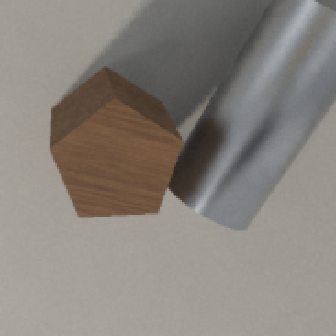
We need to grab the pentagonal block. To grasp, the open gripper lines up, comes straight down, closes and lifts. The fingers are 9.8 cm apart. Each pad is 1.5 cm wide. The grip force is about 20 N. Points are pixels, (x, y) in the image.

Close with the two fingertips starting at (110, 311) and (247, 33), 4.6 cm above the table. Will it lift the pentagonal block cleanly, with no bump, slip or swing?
No
